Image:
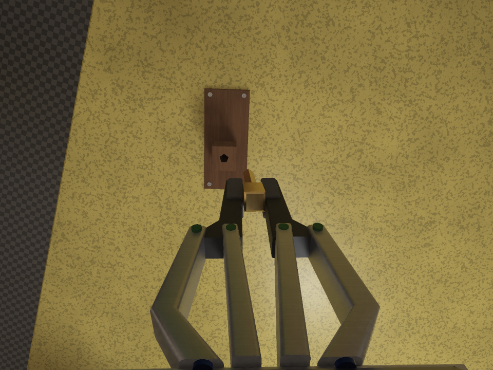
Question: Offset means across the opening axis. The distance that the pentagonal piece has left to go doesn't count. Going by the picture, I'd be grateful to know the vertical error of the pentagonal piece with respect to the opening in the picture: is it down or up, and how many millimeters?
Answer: Down, 3.5 mm
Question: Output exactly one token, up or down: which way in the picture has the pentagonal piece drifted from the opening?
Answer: down
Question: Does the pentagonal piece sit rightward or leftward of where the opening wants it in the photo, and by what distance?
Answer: Rightward, 19.2 mm
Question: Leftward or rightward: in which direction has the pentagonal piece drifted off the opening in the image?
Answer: Rightward
